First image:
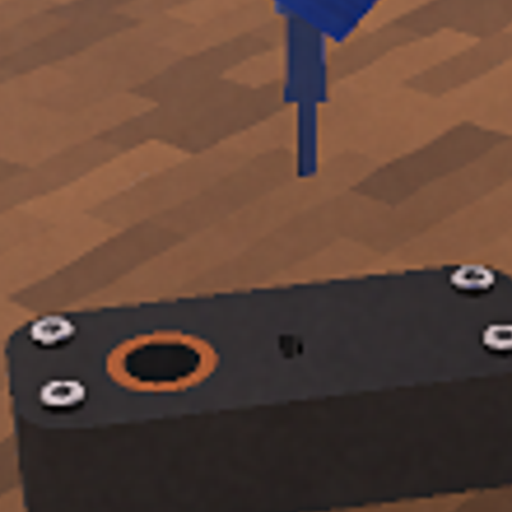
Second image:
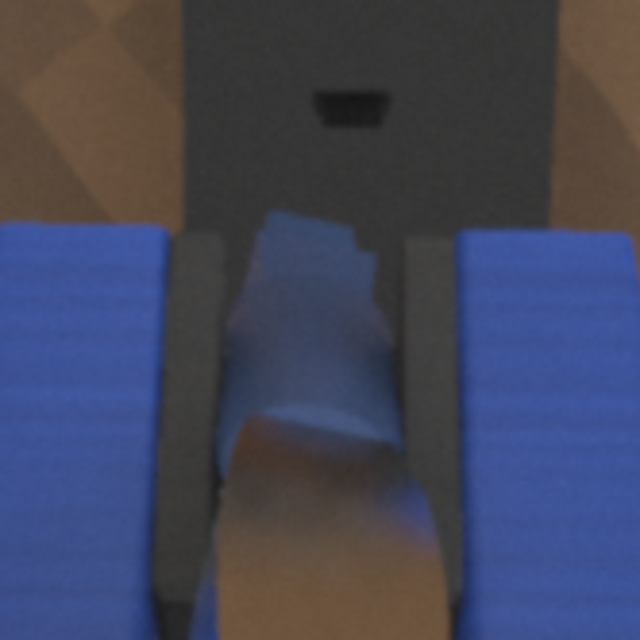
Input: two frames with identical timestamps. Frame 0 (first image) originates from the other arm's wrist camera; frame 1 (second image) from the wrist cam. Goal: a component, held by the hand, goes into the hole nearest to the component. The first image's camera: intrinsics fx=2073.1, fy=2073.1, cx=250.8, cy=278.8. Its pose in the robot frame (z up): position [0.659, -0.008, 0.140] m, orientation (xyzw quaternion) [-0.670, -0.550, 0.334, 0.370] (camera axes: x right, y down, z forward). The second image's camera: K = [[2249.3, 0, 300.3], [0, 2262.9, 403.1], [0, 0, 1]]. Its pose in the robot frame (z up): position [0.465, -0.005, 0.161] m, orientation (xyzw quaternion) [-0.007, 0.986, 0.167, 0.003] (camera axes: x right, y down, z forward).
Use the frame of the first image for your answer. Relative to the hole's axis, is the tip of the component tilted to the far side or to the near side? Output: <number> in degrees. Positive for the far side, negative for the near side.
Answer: -1

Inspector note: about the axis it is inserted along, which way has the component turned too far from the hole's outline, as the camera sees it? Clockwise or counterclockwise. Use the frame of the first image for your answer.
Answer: clockwise

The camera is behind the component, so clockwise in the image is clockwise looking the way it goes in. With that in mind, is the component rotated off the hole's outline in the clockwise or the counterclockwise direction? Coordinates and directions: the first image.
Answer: It's rotated off in the clockwise direction.

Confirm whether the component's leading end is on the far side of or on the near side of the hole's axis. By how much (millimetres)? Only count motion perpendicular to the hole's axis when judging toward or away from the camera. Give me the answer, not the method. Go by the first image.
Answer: Near side, 2 mm

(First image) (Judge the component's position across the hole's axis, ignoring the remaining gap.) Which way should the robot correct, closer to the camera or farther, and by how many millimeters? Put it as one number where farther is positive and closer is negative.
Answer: +2 mm
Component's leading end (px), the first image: (308, 167)
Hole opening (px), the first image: (290, 345)
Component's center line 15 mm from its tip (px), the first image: (305, 36)
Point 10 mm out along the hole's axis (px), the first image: (287, 269)
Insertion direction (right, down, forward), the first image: [0.04, 0.86, 0.50]
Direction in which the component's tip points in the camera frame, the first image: [0.03, 0.87, 0.49]
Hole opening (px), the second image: (351, 110)
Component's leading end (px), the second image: (307, 234)
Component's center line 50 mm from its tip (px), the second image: (313, 615)
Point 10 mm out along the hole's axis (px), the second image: (353, 143)
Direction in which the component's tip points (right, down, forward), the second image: [0.00, -0.34, 0.94]
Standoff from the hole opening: 24 mm
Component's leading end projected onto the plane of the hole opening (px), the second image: (309, 141)
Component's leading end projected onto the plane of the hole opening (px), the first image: (313, 356)
